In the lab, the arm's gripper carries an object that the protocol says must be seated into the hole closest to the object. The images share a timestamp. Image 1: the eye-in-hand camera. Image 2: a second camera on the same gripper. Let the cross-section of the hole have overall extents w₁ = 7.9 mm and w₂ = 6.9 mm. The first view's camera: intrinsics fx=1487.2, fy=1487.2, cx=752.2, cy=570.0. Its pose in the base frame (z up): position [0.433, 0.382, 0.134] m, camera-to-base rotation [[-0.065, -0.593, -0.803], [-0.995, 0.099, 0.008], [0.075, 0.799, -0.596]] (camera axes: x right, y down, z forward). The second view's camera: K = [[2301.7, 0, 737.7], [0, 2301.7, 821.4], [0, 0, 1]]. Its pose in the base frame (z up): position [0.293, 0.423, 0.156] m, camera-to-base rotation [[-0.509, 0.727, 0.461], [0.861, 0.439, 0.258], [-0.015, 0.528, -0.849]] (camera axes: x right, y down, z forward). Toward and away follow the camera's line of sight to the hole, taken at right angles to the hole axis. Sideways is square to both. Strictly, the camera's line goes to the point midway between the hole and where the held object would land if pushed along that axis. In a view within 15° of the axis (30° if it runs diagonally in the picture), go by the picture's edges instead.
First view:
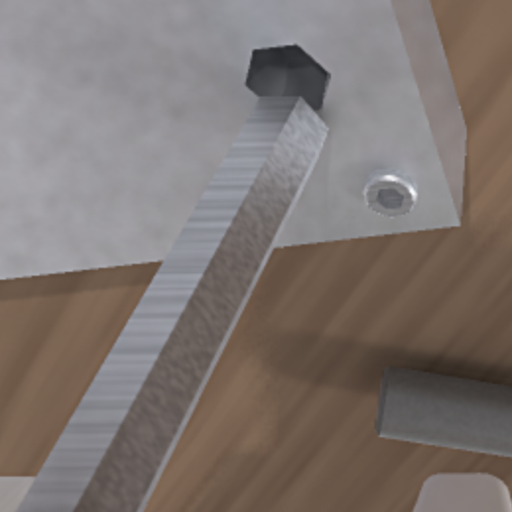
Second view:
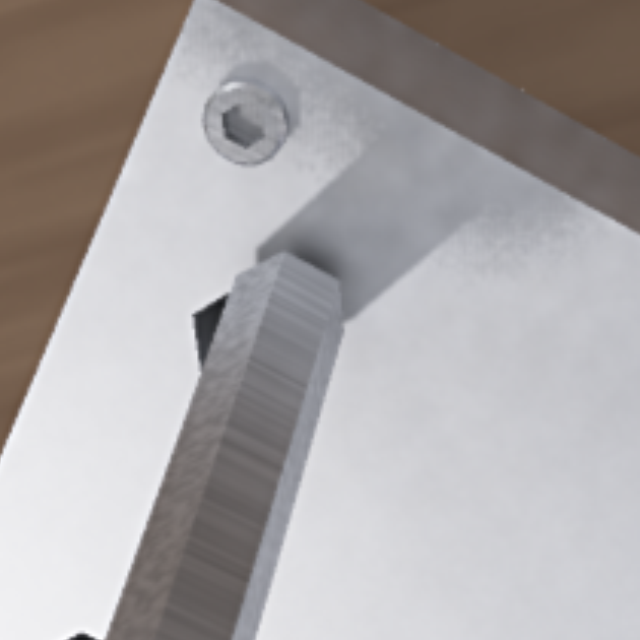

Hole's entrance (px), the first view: (288, 80)
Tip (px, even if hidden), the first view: (290, 126)
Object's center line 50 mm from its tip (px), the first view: (103, 472)
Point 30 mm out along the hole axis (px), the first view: (245, 311)
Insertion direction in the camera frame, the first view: [-0.07, -0.80, 0.60]
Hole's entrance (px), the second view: (249, 344)
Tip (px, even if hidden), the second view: (291, 299)
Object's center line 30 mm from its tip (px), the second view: (196, 593)
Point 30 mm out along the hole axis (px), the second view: (139, 544)
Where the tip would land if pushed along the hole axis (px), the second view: (294, 295)
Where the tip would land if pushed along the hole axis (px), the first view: (291, 121)
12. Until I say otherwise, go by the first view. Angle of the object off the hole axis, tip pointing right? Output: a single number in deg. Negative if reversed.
9
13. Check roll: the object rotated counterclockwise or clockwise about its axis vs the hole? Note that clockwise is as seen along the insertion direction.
Clockwise
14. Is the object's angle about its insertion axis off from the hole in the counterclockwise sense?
No.
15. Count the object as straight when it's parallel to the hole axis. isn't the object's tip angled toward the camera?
no
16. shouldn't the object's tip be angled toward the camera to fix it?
yes
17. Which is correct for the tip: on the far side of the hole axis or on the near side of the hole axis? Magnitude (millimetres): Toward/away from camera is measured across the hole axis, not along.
Far side, 4.4 mm
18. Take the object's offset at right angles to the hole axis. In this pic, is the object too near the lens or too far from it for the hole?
Too far
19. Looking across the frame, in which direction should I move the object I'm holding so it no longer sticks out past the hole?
To the left.
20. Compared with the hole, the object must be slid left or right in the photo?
Left
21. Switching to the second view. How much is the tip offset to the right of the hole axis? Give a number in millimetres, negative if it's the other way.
0.9
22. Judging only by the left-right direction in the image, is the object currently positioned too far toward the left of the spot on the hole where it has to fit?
No
